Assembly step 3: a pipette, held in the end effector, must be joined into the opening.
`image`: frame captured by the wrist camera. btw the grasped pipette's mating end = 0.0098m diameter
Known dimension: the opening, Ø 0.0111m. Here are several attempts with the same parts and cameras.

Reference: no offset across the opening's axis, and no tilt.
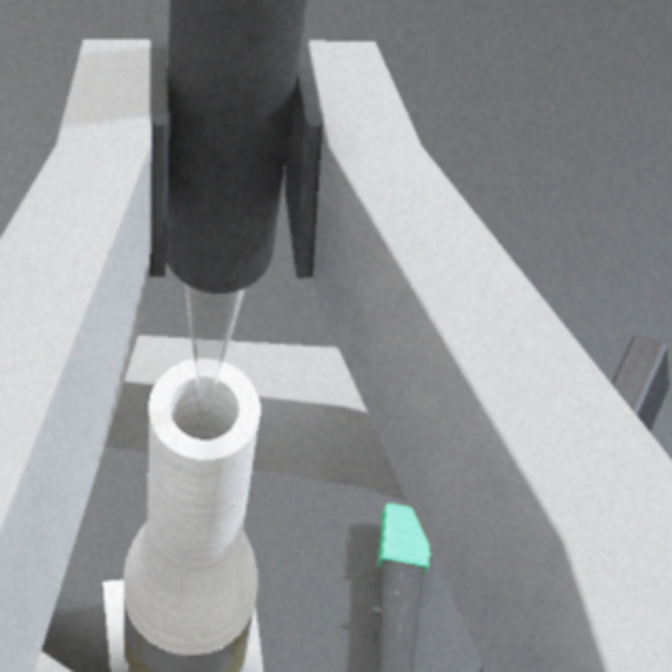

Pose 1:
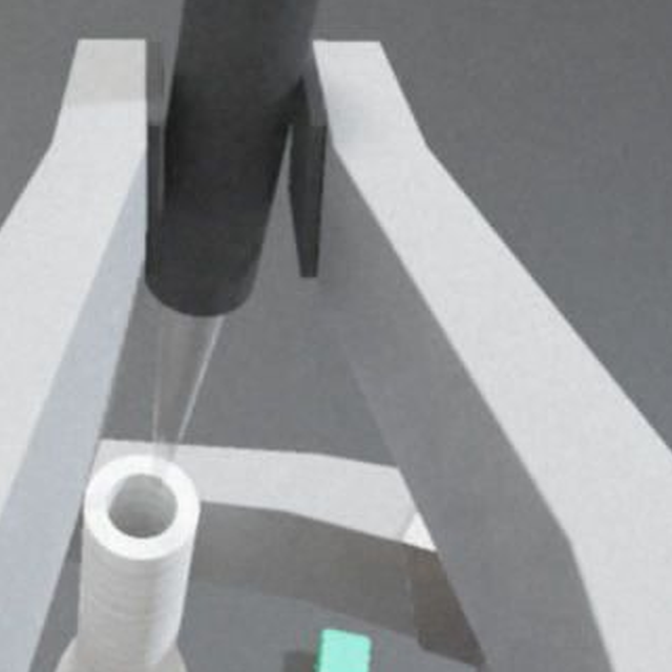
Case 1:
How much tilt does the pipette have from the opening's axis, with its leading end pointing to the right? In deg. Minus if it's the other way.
-2

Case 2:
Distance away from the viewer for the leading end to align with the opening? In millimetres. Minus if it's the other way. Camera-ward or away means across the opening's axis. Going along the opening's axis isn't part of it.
-2.4
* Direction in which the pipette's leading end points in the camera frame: [-0.11, 0.71, 0.70]

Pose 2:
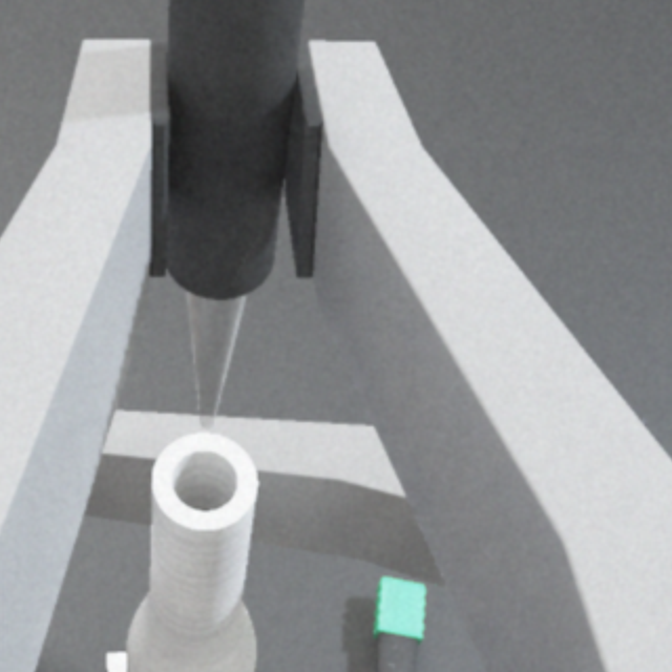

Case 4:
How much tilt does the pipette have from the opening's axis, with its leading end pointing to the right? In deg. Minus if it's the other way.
0

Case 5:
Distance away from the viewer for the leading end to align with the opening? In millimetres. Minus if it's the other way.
+0.4
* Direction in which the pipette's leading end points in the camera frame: [-0.01, 0.60, 0.80]
